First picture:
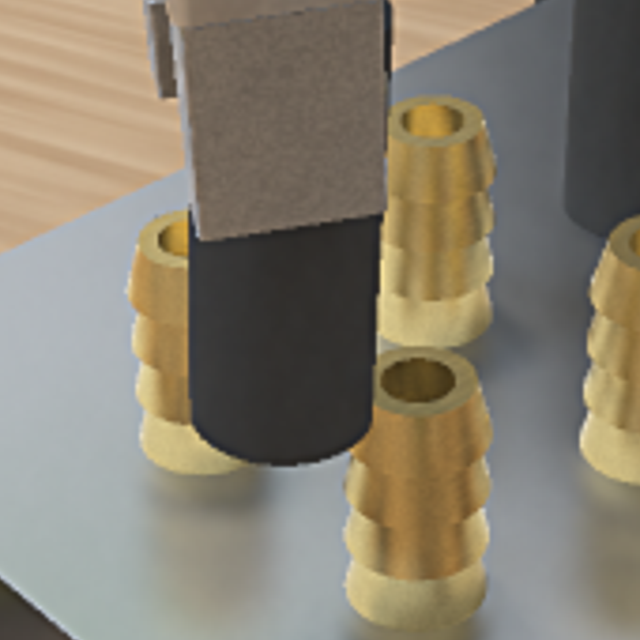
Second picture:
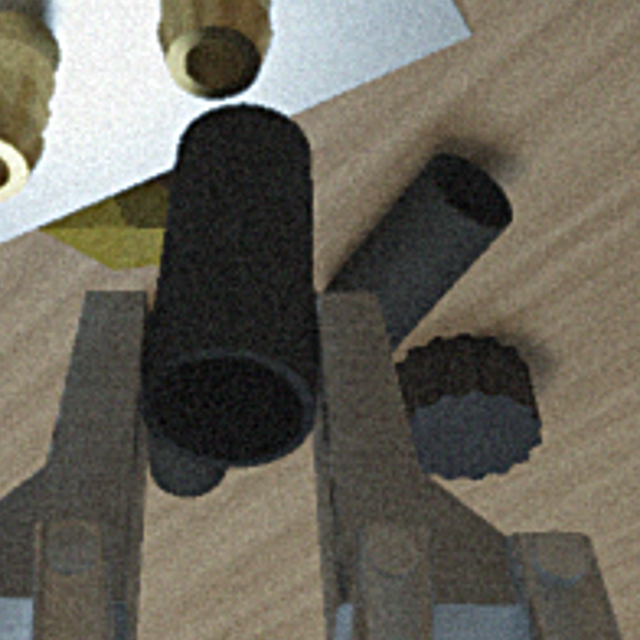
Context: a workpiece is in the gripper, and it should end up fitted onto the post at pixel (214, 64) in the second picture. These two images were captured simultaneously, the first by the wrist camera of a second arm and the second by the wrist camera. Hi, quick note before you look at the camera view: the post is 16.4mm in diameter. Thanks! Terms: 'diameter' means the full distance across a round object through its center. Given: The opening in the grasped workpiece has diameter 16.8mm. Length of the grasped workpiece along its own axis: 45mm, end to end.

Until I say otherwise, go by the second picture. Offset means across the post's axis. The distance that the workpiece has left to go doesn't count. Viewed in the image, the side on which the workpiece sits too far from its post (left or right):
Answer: Right

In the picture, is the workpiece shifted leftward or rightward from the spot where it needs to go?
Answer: It's shifted rightward.

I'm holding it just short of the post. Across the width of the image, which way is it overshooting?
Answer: To the right.

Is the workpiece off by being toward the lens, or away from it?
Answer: Away from the lens, 15.7 mm.

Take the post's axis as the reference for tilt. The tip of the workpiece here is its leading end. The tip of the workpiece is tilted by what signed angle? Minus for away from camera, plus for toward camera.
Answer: -4°

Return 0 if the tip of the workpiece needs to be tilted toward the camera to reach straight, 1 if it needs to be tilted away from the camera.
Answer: 0

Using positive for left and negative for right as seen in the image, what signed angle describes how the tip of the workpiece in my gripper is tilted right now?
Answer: -3°

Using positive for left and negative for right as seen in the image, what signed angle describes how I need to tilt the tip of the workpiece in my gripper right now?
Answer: 3°
